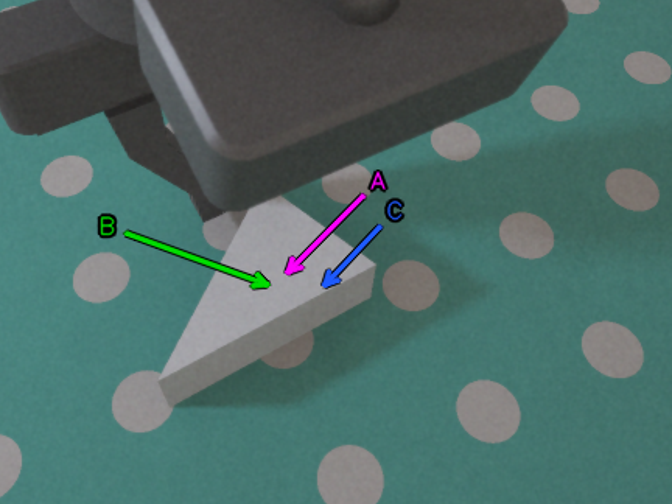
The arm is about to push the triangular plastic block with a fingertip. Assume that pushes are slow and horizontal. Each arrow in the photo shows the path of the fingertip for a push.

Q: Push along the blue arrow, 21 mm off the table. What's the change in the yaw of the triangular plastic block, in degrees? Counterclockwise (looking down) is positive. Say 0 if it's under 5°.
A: -28
